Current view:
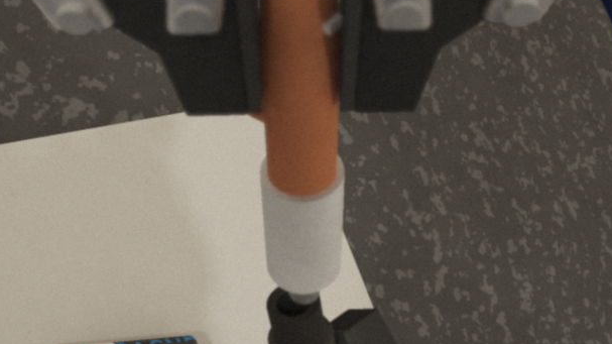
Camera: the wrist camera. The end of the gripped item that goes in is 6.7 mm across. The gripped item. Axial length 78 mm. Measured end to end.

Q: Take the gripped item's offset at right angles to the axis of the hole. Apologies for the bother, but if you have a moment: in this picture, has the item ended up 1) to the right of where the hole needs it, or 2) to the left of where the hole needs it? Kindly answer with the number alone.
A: 1
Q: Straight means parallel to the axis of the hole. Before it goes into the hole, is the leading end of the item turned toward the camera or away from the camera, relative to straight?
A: away
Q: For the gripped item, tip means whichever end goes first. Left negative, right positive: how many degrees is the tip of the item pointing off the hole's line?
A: -5°
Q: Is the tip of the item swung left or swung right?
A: It's swung left.
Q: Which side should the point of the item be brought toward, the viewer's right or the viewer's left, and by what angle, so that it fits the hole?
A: The viewer's right, 5°
